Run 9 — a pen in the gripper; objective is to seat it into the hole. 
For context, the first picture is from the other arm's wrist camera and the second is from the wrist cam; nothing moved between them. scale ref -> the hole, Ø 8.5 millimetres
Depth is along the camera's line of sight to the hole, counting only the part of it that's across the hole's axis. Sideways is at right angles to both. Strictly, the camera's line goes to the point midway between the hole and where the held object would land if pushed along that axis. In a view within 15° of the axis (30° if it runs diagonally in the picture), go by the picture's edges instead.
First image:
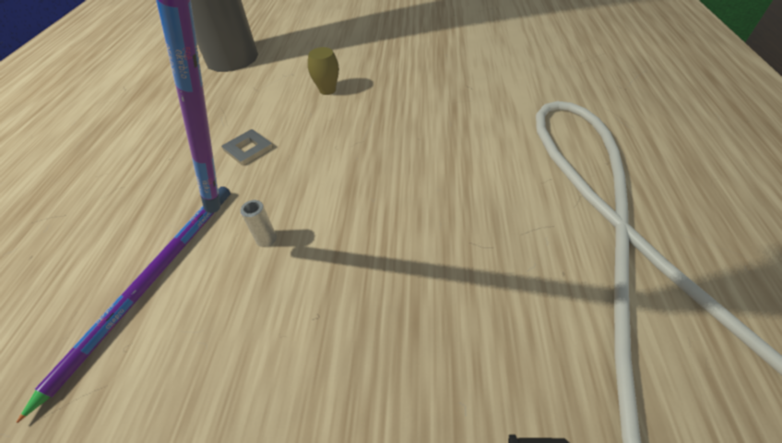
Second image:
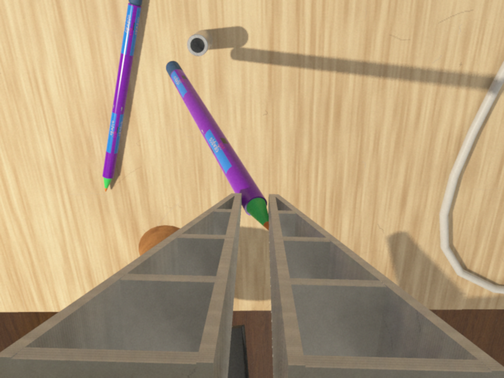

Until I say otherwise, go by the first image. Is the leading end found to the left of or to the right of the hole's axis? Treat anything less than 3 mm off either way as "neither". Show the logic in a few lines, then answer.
Leading end at (212, 206), hole at (251, 207)
Gap along the axis ≈ 11.6 mm
Pushed straight in, it lands at (220, 221)
Its miss has a component of 33.8 px to the left
Scale that way ≈ 1.98 px/mm
Offset = 33.8 / 1.98 = 17.1 mm
Final answer: left

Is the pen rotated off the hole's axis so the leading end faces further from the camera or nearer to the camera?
further

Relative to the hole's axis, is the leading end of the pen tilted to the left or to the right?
left
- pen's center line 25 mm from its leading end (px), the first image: (207, 181)
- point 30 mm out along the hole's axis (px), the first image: (231, 166)
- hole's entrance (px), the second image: (197, 45)
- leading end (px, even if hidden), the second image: (172, 67)
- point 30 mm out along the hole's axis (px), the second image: (189, 52)
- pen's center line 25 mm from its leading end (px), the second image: (182, 83)
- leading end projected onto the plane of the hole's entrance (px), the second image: (176, 63)
